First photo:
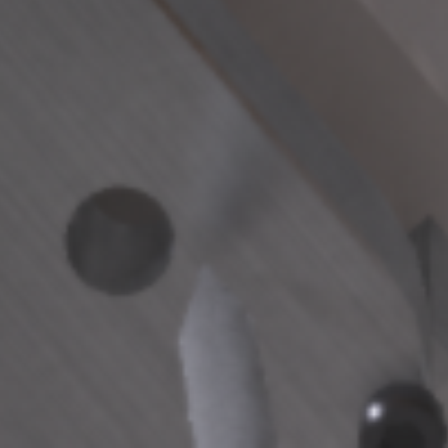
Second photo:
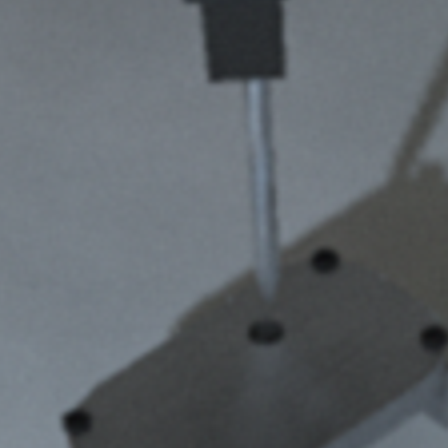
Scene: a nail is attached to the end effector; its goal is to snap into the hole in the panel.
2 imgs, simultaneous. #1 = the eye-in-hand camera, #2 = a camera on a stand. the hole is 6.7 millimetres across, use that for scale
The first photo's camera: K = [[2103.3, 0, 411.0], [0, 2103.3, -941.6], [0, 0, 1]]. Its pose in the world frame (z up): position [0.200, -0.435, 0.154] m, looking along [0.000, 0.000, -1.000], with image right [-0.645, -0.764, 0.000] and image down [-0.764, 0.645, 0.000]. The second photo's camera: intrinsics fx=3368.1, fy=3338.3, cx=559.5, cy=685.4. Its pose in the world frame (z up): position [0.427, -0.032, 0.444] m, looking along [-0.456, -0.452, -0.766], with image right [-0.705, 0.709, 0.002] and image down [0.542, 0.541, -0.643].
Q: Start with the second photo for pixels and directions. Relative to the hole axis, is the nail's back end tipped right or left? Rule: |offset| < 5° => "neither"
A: neither

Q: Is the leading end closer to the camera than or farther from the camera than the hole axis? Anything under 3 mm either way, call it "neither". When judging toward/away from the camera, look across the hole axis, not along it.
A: farther

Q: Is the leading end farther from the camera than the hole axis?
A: yes

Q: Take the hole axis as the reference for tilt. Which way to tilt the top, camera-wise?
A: Toward the camera.

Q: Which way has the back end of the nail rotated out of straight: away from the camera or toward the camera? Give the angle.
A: Away from the camera, 11°
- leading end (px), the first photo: (205, 271)
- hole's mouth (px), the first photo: (120, 241)
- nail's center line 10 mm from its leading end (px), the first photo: (224, 376)
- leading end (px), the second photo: (269, 305)
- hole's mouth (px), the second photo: (265, 332)
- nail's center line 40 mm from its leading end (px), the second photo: (258, 107)
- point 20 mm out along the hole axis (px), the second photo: (258, 249)
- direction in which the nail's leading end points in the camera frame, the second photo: [0.00, 0.78, 0.62]
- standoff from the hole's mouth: 1.5 mm
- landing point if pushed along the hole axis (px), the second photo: (270, 311)
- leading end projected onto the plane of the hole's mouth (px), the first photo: (208, 257)
